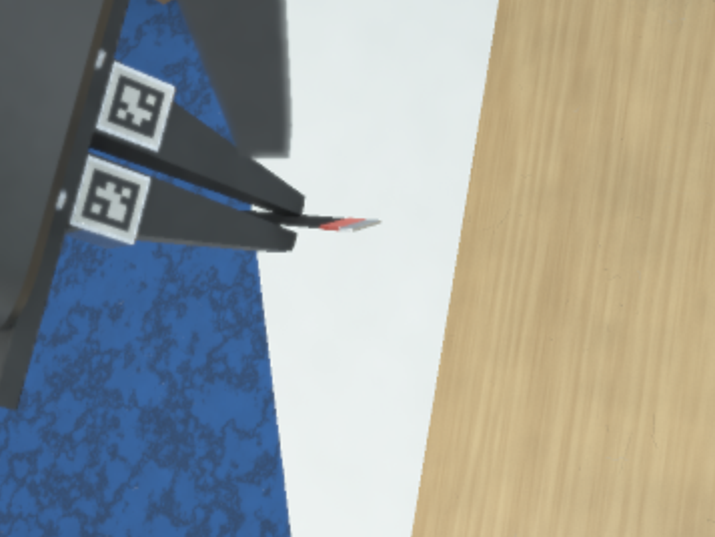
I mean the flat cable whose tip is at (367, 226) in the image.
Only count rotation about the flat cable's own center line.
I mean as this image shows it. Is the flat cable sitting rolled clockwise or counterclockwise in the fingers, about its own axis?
counterclockwise
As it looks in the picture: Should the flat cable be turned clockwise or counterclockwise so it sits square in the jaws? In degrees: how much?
27° clockwise
